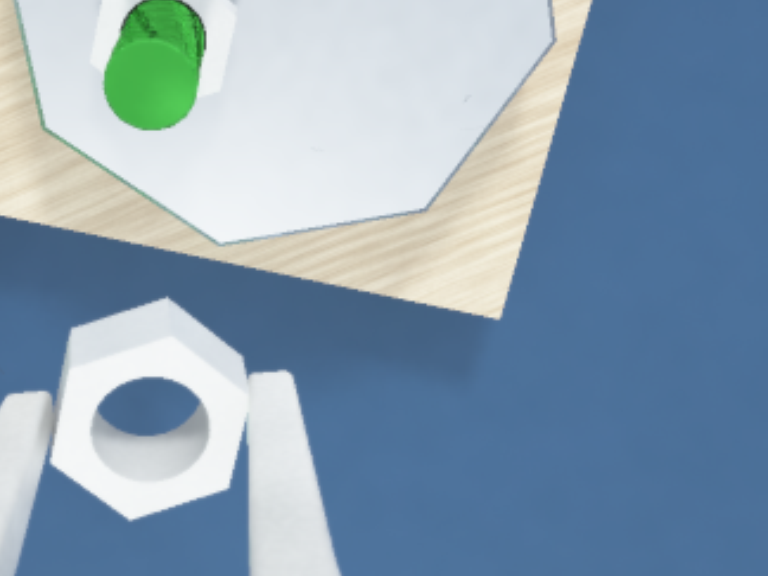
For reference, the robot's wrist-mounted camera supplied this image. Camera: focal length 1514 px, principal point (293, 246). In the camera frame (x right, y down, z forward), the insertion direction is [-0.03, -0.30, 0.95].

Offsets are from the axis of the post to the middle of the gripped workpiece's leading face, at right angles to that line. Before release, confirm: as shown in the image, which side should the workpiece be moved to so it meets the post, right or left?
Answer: Left

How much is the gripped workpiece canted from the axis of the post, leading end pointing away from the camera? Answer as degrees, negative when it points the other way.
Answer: -3

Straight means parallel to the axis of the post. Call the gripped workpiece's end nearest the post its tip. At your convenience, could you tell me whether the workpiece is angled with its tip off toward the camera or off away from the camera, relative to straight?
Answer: Toward

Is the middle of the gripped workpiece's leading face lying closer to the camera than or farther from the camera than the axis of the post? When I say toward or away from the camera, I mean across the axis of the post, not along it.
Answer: farther

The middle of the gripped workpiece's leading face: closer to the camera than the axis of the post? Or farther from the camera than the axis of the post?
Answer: farther

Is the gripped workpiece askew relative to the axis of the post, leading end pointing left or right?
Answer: left

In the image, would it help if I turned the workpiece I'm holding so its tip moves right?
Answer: Yes

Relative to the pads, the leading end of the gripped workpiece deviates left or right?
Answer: left

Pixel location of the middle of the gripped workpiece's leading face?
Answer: (147, 386)

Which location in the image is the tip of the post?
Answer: (150, 85)

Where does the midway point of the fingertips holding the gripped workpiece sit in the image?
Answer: (150, 398)

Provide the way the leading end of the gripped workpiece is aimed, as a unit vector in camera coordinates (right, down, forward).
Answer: [-0.12, -0.37, 0.92]

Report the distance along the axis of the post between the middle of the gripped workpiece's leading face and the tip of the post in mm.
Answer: Can't tell exactly when looking along the axis: probably 14 to 34 mm. A side view would help.

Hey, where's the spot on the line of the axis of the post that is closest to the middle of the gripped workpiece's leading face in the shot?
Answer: (135, 137)

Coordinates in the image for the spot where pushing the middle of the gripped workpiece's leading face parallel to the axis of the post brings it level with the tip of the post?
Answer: (159, 303)
